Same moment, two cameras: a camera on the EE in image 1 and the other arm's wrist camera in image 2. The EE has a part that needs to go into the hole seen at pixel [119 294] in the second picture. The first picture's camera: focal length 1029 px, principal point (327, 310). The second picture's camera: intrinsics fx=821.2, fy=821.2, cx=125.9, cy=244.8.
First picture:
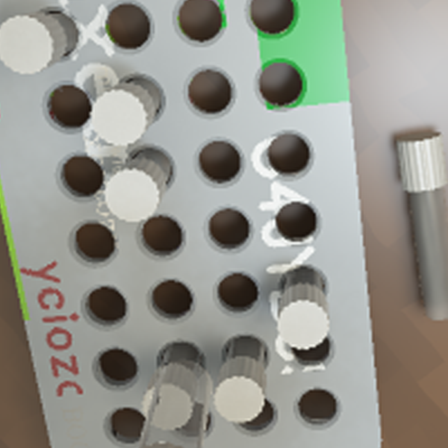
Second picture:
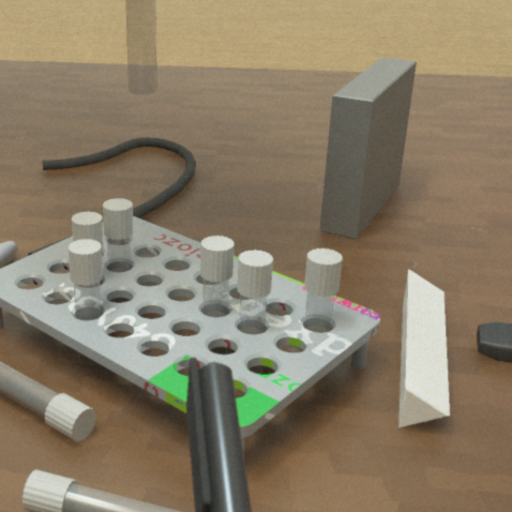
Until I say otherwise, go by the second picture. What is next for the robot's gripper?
Swing the part's rear end 2° further from the camera, pivoting on its tip. Shift the part 9 mm to the left and 6 mm further from the camera. Then slide it straight in.
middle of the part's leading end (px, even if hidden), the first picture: (184, 383)
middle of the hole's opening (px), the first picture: (237, 294)
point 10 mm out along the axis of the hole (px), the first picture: (234, 308)
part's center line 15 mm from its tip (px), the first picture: (176, 421)
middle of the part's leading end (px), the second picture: (142, 90)
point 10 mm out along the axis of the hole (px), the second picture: (119, 270)
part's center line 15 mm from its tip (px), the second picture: (141, 43)
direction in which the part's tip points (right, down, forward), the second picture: [0.03, 0.87, 0.49]
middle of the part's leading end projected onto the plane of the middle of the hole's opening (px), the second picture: (145, 302)
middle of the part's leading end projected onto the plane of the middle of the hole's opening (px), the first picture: (222, 251)

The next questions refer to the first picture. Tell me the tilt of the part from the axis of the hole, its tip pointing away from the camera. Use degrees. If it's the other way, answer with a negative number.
2

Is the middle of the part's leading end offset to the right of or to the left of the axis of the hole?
left

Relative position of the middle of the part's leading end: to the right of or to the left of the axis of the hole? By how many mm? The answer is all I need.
6 mm left
